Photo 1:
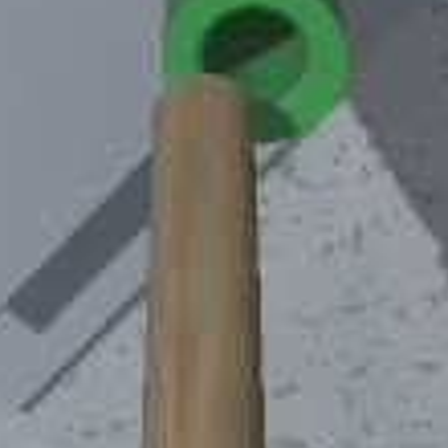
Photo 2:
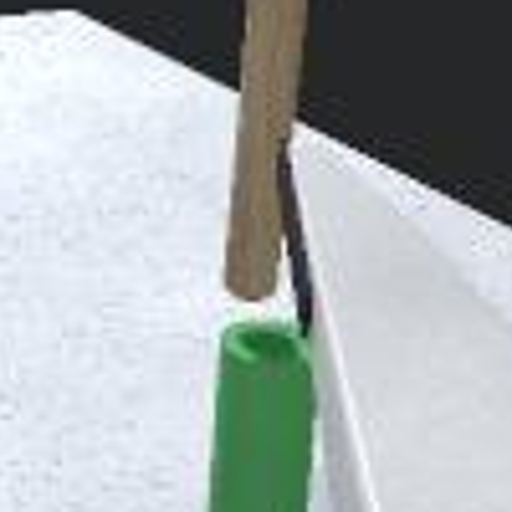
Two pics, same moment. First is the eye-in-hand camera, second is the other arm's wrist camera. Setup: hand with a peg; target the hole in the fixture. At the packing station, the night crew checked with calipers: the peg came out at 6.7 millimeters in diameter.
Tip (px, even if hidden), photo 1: (203, 112)
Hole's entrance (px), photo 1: (254, 61)
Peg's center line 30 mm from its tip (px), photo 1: (203, 359)
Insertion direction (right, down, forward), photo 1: [0.00, -0.49, 0.87]
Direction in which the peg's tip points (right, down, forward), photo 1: [0.00, -0.54, 0.84]
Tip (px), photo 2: (249, 292)
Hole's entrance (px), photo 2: (271, 341)
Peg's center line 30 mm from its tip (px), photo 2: (271, 61)
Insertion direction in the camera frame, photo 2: [-0.05, 0.96, 0.27]
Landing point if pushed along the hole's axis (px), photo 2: (245, 344)
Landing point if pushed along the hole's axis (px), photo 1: (203, 69)
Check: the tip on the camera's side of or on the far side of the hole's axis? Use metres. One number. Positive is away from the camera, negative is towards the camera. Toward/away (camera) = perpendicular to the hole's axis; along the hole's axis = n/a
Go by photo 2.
-0.0016
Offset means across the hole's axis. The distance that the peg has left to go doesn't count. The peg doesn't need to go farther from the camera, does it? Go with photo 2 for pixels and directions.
Yes, it does.
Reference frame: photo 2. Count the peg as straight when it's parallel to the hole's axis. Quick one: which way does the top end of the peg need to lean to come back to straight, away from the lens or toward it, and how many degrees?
Away from the lens, 3°
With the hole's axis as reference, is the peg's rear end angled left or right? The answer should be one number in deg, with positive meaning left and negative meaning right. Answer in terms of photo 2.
-1
